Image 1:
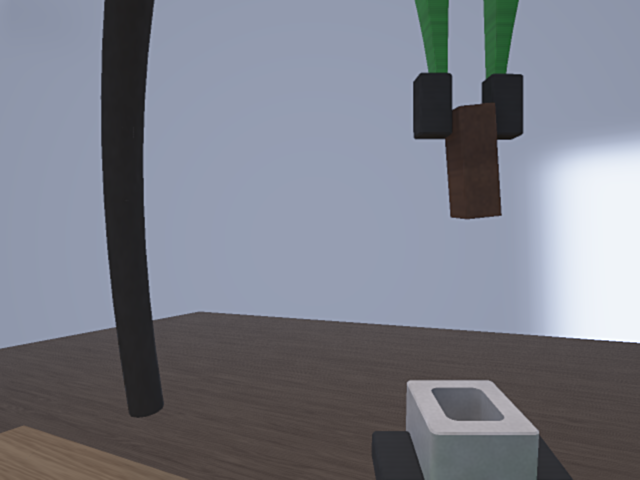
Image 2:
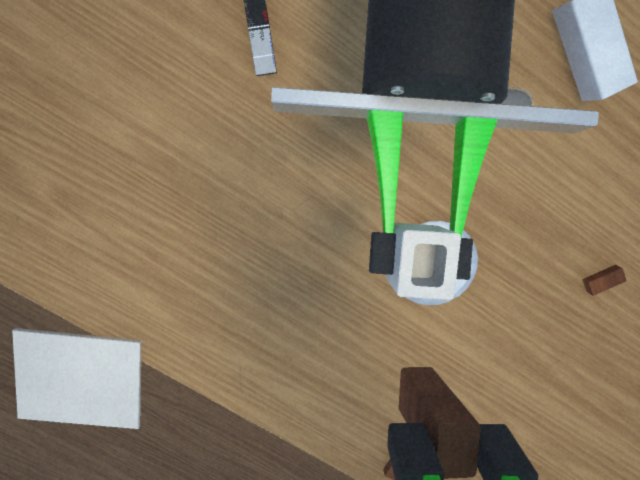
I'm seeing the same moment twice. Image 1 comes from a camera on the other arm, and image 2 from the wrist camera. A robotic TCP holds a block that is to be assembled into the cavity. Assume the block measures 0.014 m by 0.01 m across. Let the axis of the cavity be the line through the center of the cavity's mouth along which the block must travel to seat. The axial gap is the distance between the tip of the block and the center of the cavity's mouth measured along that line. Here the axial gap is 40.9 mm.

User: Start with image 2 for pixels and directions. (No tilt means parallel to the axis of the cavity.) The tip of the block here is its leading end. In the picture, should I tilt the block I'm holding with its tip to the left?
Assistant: No

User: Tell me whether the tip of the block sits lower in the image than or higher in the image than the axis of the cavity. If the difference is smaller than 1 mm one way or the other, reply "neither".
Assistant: Lower

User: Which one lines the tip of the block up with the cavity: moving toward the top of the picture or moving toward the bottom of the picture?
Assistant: Up

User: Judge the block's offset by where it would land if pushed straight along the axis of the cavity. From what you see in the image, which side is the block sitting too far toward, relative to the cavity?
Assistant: The left

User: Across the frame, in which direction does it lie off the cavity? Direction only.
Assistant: left

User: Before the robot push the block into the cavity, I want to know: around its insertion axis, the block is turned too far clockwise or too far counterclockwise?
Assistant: Too far counterclockwise
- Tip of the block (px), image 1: (474, 216)
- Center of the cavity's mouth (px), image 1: (465, 402)
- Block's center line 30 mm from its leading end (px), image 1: (467, 109)
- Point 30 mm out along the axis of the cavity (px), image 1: (470, 272)
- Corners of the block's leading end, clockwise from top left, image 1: (449, 217), (482, 214), (503, 215), (466, 219)
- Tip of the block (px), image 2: (415, 389)
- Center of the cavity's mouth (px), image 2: (429, 265)
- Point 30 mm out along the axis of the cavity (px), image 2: (453, 284)
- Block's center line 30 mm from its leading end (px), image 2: (458, 451)
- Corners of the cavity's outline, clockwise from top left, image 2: (414, 243), (447, 245), (443, 287), (410, 285)
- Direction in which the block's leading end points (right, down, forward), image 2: [-0.11, -0.16, 0.98]
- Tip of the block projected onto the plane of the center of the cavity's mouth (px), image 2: (391, 339)
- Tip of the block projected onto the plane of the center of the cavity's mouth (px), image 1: (469, 355)
